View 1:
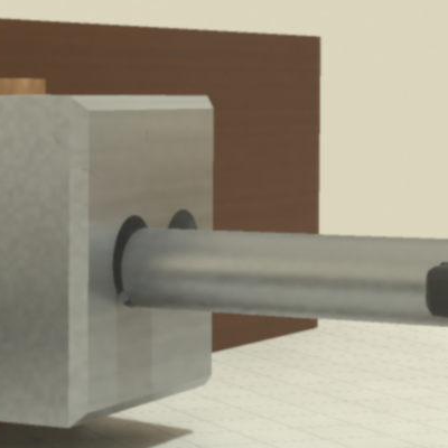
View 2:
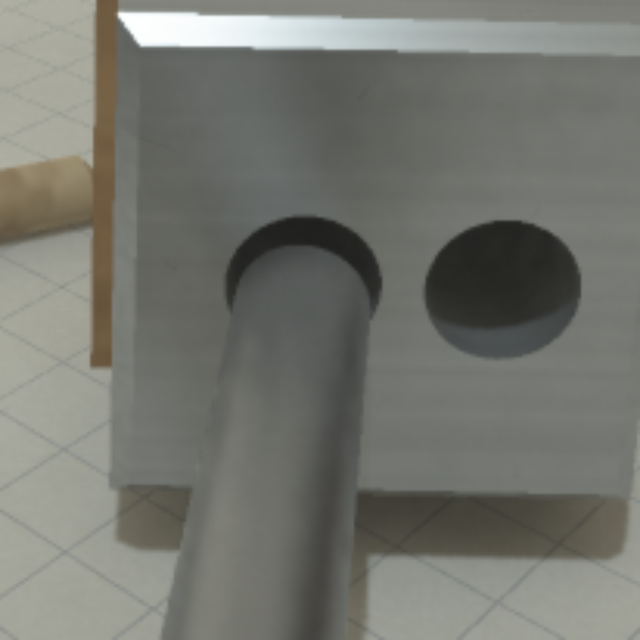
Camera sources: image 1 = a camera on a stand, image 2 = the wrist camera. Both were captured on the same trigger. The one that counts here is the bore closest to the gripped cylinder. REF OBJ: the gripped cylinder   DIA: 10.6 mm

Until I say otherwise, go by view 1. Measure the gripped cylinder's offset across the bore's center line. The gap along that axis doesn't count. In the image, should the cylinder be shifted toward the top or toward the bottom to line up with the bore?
Toward the top
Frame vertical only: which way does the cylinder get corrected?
Toward the top
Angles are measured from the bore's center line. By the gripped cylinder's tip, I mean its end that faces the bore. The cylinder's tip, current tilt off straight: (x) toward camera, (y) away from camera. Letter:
y
